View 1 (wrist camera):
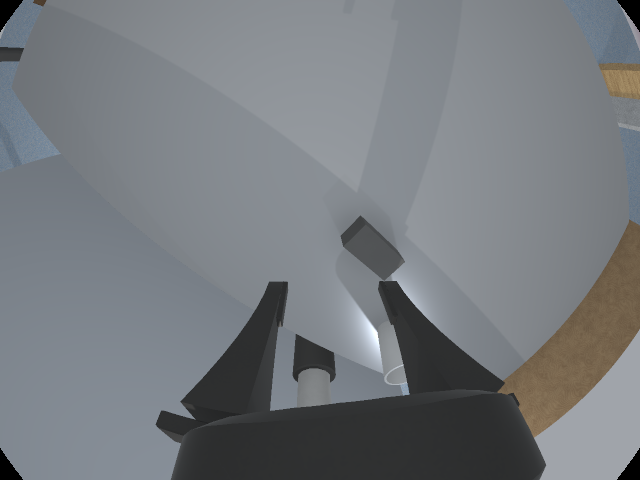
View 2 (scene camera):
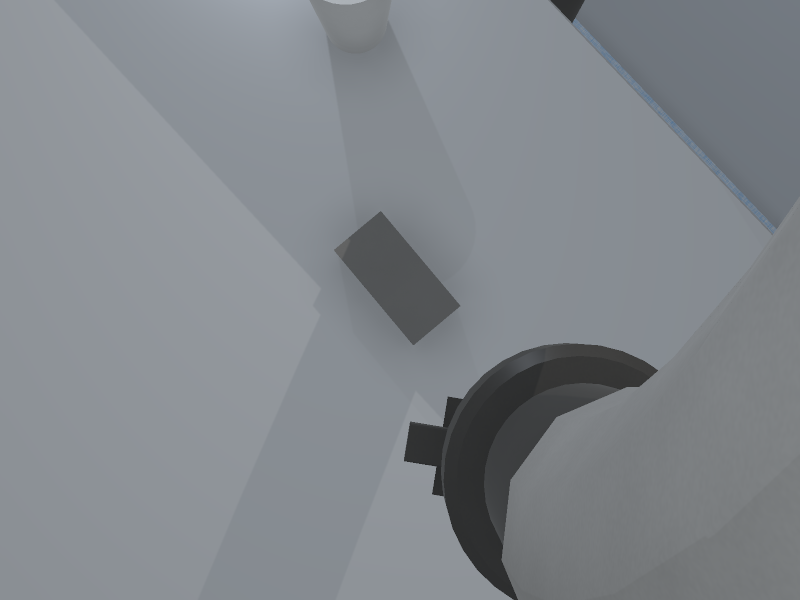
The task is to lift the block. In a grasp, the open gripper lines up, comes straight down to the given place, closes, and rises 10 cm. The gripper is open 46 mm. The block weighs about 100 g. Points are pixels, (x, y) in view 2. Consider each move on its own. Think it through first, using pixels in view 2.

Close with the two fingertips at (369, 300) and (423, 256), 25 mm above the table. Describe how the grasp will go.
Way in: clear.
The fingers overlap it by 10 mm from their tips.
Width at the pads: 39 mm
Once gripped, the pads press on it head-on.
Weight: about 100 g
Center of mass: (397, 279), 1 mm horizontally from the middle of where it's gripped
The pads can hold that.
Answer: It's held firmly, and lifts cleanly.

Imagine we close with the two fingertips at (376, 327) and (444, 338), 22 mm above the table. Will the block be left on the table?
Way in: clear.
The fingers overlap it by 13 mm from their tips.
They meet a corner or a slope.
That's too steep for friction to hold.
Answer: Yes

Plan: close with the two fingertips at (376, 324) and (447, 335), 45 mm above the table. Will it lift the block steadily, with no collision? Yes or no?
Way in: clear.
Between the pads: nothing. They close 10 mm short of it.
Answer: No

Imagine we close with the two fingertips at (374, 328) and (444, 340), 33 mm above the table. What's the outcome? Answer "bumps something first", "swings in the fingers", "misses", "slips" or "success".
Way in: clear.
The fingers overlap it by 2 mm from their tips.
They meet a corner or a slope.
That's too steep for friction to hold.
Answer: slips

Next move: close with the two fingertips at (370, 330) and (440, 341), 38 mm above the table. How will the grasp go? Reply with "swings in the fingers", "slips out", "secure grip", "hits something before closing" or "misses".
Way in: clear.
Between the pads: nothing. They close 2 mm short of it.
Answer: misses
